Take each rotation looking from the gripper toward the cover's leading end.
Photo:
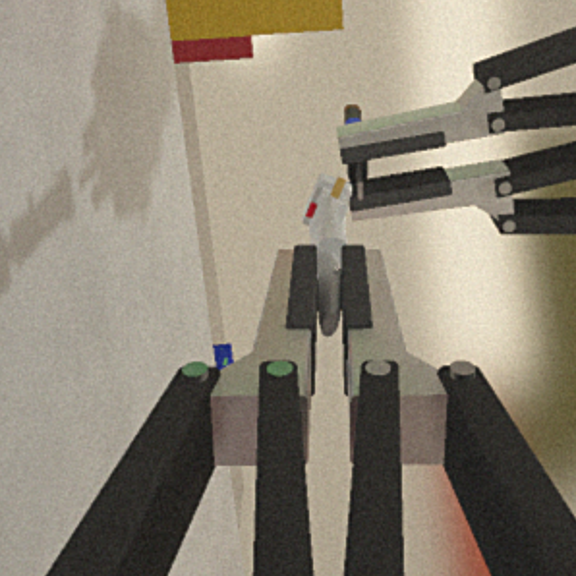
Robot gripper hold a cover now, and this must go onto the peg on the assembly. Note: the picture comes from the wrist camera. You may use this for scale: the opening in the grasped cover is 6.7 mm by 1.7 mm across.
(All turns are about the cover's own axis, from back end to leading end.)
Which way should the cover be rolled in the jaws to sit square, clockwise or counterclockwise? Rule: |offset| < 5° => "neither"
Counterclockwise

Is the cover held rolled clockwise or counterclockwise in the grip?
Clockwise
